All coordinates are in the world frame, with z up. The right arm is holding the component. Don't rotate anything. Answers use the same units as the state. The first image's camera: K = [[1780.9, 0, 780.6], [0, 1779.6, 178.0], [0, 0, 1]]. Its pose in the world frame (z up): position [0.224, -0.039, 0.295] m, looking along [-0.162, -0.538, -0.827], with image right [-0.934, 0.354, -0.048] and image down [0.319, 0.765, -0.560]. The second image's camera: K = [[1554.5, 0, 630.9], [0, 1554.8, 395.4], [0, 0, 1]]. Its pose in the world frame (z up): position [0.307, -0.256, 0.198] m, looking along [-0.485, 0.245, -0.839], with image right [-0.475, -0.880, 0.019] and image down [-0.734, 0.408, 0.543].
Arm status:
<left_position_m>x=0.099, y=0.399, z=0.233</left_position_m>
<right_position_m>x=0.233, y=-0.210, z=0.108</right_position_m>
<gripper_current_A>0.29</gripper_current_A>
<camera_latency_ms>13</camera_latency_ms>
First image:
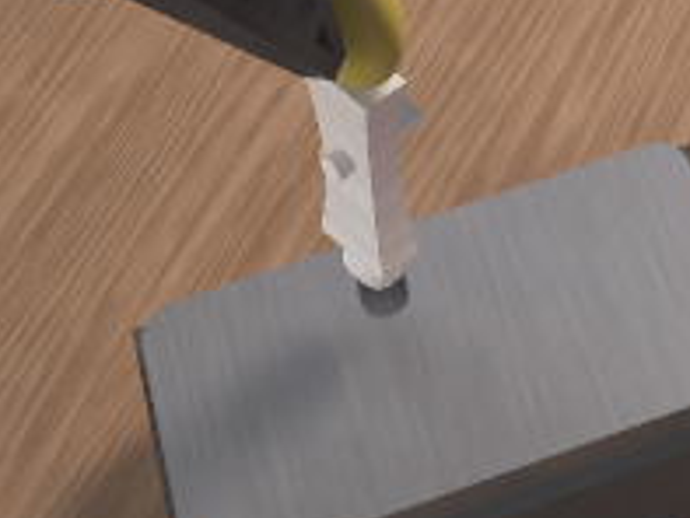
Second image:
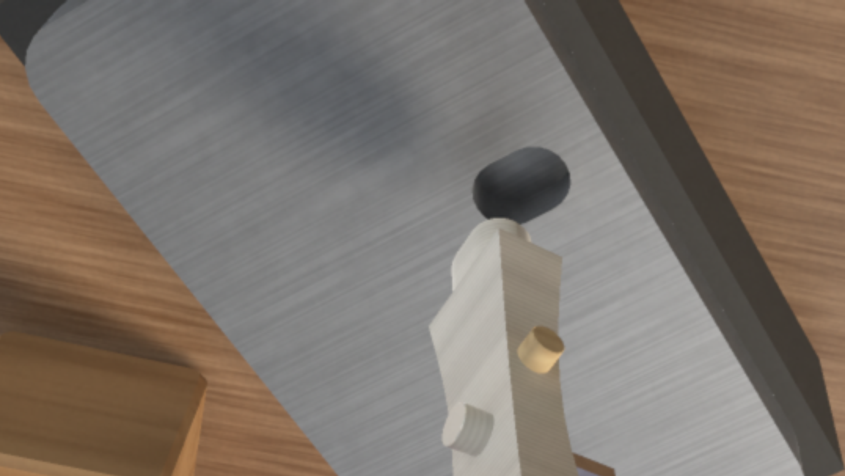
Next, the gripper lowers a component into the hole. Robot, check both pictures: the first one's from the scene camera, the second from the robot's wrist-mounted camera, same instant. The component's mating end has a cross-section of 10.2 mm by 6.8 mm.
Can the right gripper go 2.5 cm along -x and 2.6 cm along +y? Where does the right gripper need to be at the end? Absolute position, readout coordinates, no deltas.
x=0.208, y=-0.184, z=0.108

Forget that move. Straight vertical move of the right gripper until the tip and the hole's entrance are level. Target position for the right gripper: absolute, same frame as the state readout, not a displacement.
x=0.233, y=-0.210, z=0.096
